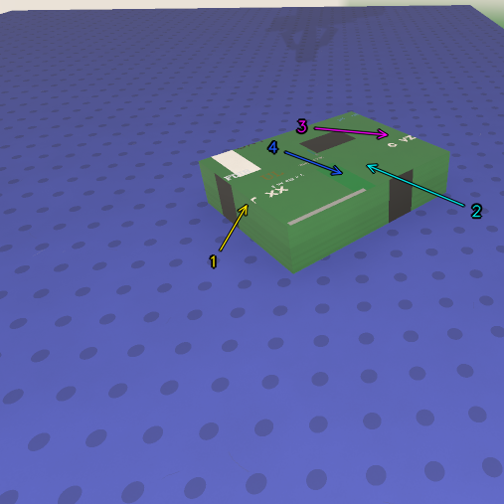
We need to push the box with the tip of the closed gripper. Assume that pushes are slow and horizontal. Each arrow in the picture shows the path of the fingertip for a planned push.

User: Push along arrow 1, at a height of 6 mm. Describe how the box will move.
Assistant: It slides, and turns clockwise by about 20° (seen from above).
